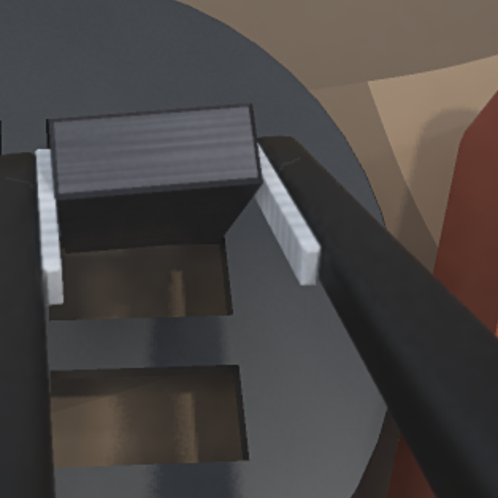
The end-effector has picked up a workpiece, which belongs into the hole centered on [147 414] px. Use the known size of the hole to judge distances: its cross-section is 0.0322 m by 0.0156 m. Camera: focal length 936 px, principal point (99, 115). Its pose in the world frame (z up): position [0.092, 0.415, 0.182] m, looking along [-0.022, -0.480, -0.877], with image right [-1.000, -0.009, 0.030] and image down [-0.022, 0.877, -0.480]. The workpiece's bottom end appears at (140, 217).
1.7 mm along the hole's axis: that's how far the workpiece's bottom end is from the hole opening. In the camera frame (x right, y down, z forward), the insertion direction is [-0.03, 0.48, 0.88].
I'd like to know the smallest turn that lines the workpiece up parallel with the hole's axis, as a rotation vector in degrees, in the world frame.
[12, -2, 0]

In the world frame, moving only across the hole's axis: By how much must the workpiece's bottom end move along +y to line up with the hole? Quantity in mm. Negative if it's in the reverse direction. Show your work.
Move right ≈ 9.3 mm, along [-0.97, 0.24, 0.00]
Move farther from the camera ≈ -33.3 mm, along [-0.24, -0.97, 0.00]
y: 9.3 × 0.24 + -33.3 × -0.97 = 34.5 mm
=> +34.5

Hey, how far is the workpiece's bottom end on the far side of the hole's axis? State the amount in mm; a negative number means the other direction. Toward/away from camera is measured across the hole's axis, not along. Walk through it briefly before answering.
Tip at (140, 217), hole at (147, 414)
Gap along the axis ≈ 1.7 mm
Pushed straight in, it lands at (139, 220)
Its miss has a component of 185.3 px farther from the camera
Scale that way ≈ 5.57 px/mm
Offset = 185.3 / 5.57 = 33.3 mm
=> +33.3

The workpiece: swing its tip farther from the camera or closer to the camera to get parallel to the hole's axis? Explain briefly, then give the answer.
If it were straight, the workpiece would be seen about 23° from end-on
It's seen about 11° from end-on
Its top leans 23 - 11 = 12° closer to the camera, so its tip points farther from the camera
=> Closer

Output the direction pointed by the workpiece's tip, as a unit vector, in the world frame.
[-0.03, -0.20, -0.98]

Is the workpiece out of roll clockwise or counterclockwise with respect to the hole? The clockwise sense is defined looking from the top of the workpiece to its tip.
Counterclockwise

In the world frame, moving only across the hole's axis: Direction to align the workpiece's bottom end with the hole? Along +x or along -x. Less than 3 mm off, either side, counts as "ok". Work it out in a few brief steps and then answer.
Move right ≈ 9.3 mm, along [-0.97, 0.24, 0.00]
Move farther from the camera ≈ -33.3 mm, along [-0.24, -0.97, 0.00]
x: 9.3 × -0.97 + -33.3 × -0.24 = -1.0 mm
=> ok

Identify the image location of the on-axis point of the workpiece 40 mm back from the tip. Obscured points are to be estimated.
(152, 162)

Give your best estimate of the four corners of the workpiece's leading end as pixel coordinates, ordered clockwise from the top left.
(65, 196), (209, 184), (215, 237), (69, 250)

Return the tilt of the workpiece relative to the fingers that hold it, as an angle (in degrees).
40°

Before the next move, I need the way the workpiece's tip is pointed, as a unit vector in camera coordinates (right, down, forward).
[0.00, 0.30, 0.96]

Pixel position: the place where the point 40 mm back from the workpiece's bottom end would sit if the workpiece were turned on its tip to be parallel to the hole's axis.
(158, 110)

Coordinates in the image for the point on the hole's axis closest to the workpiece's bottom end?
(148, 412)
